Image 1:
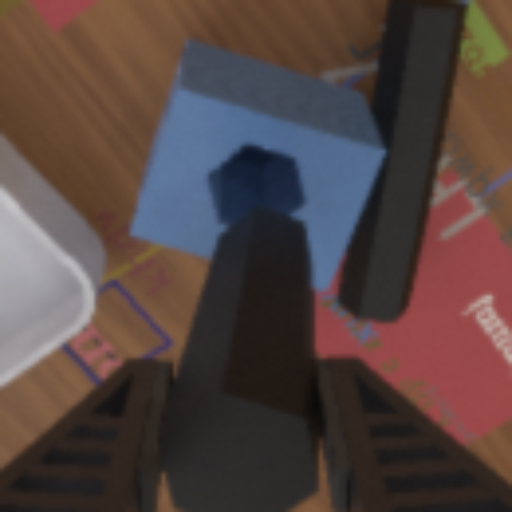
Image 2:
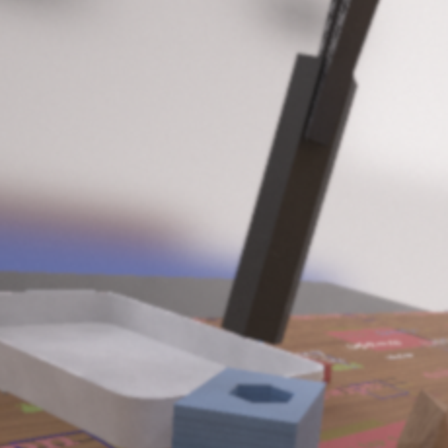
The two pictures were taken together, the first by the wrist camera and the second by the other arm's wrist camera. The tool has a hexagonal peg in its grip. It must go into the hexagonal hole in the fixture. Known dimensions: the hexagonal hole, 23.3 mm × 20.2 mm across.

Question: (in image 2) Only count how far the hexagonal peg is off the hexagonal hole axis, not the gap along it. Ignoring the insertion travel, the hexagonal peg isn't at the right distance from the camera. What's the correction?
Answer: Move it farther from the camera.
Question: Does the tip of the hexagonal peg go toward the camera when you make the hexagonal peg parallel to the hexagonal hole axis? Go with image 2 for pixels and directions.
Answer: no
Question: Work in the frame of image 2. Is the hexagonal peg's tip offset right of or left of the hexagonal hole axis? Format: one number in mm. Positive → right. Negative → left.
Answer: -5
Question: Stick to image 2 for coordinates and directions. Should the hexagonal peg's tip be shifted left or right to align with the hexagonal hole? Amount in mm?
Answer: right, 5 mm
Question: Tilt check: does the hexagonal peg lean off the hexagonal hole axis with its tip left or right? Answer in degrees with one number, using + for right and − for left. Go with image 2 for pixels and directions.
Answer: -11
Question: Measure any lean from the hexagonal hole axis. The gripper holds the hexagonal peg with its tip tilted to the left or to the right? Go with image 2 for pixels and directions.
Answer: The tip is tilted to the left.
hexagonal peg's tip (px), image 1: (266, 252)
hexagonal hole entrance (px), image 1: (257, 190)
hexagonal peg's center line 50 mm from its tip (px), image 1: (254, 345)
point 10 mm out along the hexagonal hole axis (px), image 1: (258, 210)
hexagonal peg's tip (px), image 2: (252, 335)
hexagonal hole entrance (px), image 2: (262, 392)
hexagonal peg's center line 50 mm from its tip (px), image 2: (294, 189)
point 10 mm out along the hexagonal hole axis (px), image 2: (264, 365)
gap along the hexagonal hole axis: 20 mm
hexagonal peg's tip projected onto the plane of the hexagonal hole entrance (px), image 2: (247, 393)
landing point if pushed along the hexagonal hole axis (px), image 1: (263, 210)
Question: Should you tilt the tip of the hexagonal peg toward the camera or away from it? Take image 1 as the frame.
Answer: toward
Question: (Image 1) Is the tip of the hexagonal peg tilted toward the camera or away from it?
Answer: away
